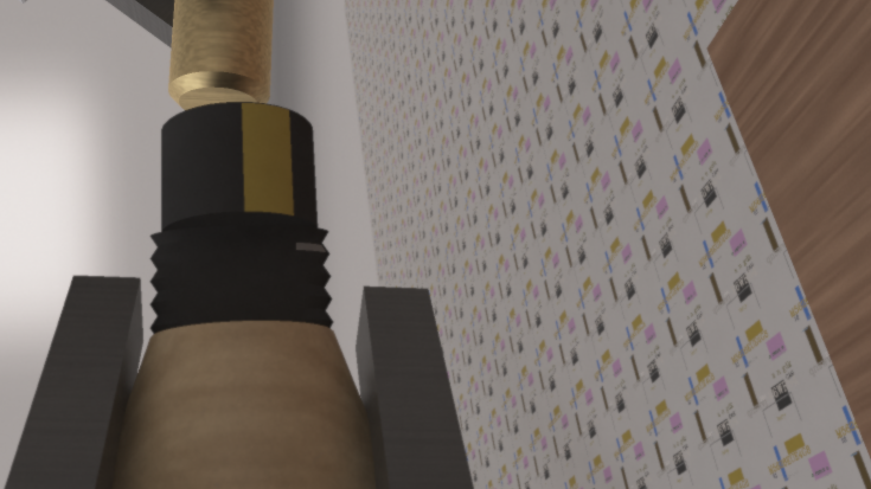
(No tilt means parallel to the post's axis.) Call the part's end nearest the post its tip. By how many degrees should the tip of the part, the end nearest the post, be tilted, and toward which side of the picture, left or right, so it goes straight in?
4° to the right

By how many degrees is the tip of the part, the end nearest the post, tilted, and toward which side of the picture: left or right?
4° to the left

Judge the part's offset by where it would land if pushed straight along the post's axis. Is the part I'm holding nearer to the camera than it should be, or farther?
It's nearer than it should be.

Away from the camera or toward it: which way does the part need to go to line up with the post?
away

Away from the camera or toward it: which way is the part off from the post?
toward

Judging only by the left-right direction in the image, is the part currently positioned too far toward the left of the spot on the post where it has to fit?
No

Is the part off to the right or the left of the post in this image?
The right

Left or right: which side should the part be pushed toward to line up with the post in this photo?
left
